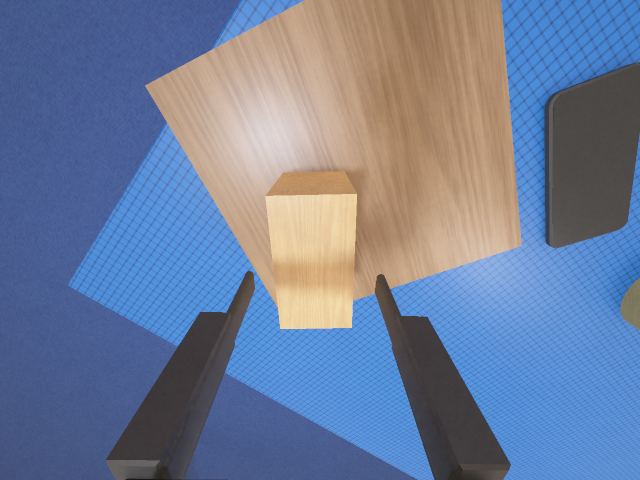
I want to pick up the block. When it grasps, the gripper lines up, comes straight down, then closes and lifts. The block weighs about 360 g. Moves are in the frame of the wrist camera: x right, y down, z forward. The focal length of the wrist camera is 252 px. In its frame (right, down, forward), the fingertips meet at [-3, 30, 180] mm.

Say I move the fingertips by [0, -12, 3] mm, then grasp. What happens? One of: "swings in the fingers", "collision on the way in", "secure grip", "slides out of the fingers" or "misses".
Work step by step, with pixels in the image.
Open fingertips: [256, 263] and [375, 266]
Their height above the table: 91 mm
Way in: clear.
Between the pads: nothing. They close 2 mm short of it.
Answer: misses
